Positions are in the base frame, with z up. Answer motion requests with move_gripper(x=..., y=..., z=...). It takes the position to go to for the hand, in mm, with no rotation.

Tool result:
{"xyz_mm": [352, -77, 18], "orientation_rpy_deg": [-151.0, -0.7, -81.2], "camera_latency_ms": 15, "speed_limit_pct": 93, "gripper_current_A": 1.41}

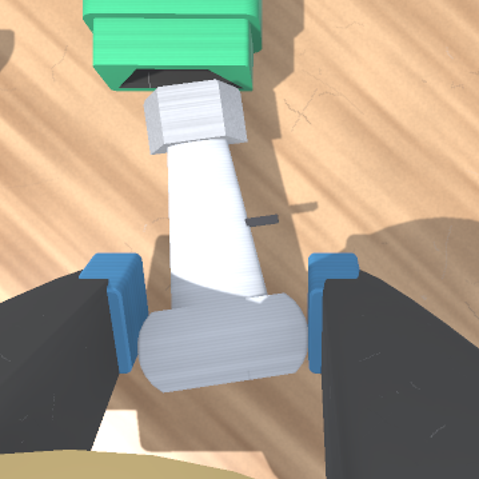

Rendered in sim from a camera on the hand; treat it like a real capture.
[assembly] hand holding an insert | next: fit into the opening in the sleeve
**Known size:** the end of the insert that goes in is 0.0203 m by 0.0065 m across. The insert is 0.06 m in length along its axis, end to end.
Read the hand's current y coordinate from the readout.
-77
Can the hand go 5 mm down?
move_gripper(x=352, y=-77, z=13)
